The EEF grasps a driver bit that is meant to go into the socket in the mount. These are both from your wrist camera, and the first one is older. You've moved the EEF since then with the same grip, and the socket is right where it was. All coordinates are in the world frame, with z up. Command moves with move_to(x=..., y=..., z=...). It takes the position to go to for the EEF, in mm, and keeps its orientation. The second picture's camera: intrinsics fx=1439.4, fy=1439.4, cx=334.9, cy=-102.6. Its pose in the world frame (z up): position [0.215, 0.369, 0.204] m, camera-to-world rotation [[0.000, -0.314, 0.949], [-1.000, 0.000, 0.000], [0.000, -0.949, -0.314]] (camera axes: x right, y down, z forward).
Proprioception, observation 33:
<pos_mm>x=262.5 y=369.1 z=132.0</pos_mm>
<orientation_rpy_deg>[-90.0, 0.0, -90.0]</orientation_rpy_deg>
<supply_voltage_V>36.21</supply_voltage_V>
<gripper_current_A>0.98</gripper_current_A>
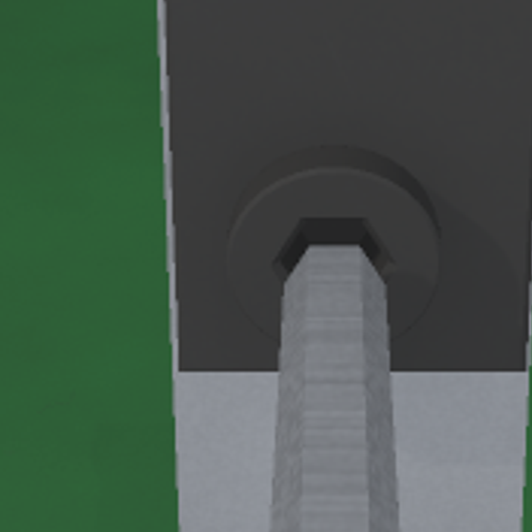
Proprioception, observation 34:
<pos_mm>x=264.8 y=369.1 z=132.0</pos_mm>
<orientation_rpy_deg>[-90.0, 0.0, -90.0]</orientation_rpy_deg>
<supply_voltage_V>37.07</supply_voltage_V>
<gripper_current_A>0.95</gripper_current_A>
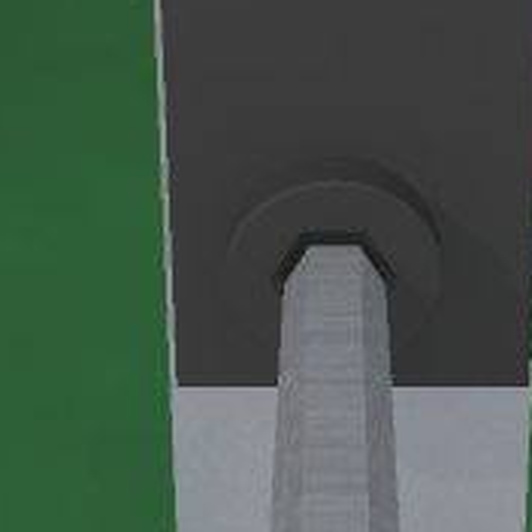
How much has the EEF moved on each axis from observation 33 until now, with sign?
x=2.3 y=0.0 z=0.0

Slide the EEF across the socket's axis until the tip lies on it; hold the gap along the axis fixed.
move_to(x=264.8, y=369.2, z=132.0)

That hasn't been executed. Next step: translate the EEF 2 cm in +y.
move_to(x=264.8, y=389.1, z=132.0)
